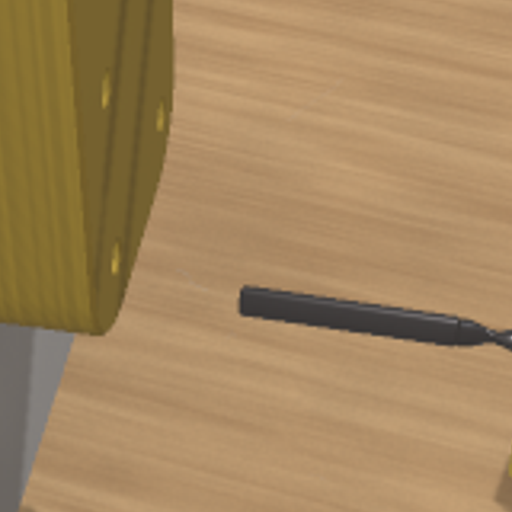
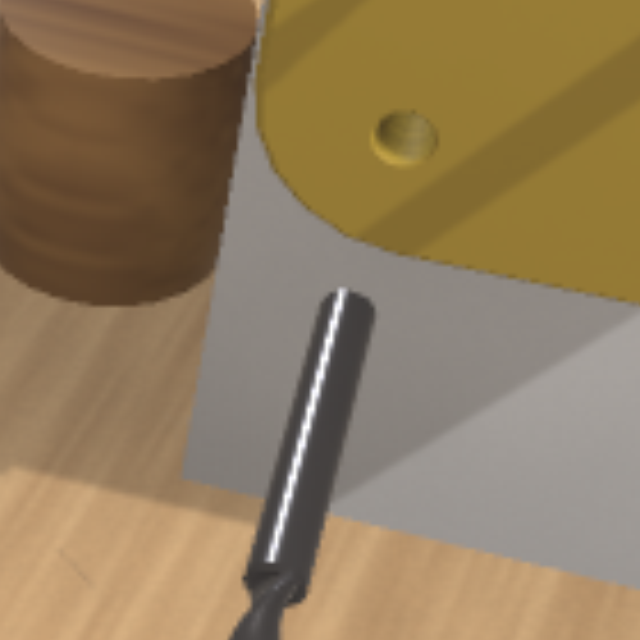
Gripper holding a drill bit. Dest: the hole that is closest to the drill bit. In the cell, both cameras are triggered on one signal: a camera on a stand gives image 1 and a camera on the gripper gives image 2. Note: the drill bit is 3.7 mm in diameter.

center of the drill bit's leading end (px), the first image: (240, 300)
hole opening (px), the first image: (116, 256)
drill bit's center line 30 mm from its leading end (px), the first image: (496, 337)
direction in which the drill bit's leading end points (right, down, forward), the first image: [-0.97, -0.15, 0.19]
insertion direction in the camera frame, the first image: [-0.97, -0.13, 0.20]
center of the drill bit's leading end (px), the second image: (348, 309)
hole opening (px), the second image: (404, 139)
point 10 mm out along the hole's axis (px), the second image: (383, 221)
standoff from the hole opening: 14.9 mm
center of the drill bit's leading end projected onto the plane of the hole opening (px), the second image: (381, 182)
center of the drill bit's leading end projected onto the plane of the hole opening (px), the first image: (116, 284)

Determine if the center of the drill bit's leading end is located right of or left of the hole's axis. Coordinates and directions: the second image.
left

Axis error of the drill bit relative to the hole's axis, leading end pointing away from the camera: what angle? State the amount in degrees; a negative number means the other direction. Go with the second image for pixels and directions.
-1

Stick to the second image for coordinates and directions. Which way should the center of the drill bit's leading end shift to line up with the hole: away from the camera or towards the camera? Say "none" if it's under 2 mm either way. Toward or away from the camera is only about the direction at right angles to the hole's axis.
towards

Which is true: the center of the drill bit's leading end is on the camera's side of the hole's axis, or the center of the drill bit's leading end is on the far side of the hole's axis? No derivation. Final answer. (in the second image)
far side

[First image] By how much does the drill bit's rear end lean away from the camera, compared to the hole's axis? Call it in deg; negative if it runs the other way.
+1
